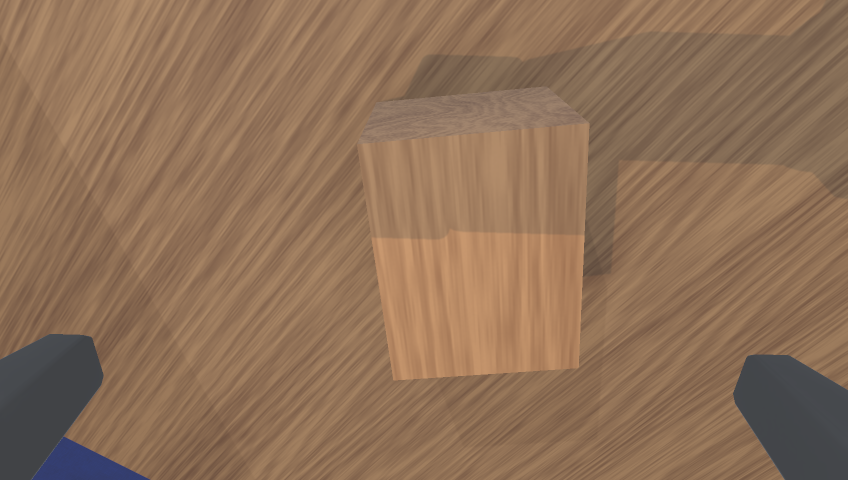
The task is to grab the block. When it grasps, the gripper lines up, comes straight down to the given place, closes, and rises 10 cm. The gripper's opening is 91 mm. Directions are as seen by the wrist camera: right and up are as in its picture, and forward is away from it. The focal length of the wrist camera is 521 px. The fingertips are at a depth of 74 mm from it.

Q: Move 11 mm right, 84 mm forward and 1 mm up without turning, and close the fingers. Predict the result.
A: It's held firmly, and lifts cleanly.

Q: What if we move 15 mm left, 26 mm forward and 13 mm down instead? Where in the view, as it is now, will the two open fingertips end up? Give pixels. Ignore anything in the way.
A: (106, 394) and (579, 408)

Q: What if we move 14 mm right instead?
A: (194, 357) and (835, 375)

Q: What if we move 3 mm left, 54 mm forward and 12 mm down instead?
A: (224, 357) and (594, 368)
